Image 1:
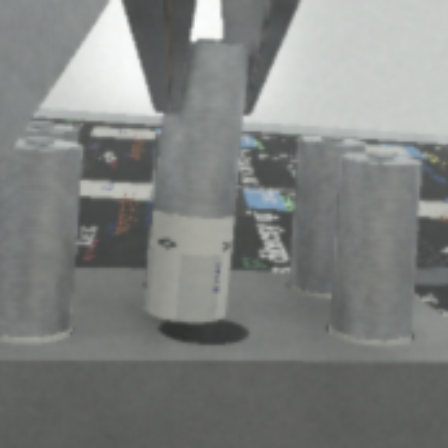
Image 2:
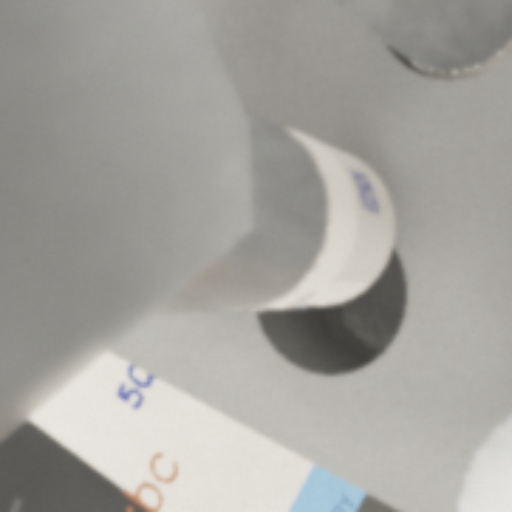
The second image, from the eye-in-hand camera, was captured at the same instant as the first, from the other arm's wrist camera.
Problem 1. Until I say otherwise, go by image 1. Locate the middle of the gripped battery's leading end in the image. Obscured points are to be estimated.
(184, 312)
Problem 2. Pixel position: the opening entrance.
(203, 330)
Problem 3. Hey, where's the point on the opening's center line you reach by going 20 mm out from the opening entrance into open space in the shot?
(209, 250)
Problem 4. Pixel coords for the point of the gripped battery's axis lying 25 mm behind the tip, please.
(193, 215)
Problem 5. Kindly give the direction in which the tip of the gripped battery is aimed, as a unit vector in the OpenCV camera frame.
[-0.09, 0.99, -0.05]
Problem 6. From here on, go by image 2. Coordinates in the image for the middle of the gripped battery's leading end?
(320, 227)
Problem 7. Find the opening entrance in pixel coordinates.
(328, 293)
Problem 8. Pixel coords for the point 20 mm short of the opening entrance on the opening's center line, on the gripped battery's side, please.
(265, 295)
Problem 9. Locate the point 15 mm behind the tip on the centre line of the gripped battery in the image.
(278, 220)
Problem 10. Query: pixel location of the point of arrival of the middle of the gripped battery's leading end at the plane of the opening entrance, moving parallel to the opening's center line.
(327, 228)
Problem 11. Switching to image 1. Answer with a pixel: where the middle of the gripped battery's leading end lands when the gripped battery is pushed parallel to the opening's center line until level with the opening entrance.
(184, 320)
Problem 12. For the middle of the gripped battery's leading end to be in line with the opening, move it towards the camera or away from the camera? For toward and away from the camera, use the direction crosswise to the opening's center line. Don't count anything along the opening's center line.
Towards
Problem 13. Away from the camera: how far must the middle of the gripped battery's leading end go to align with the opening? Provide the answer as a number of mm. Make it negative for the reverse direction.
-7.3
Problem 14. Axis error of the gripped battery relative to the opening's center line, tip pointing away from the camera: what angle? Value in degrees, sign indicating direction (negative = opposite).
-1.2
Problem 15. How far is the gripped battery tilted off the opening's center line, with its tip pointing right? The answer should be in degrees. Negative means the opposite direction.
-1.7
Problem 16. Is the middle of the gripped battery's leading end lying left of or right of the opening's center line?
Left
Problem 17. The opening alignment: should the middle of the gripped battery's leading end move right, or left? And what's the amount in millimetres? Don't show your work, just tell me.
5.2 mm right
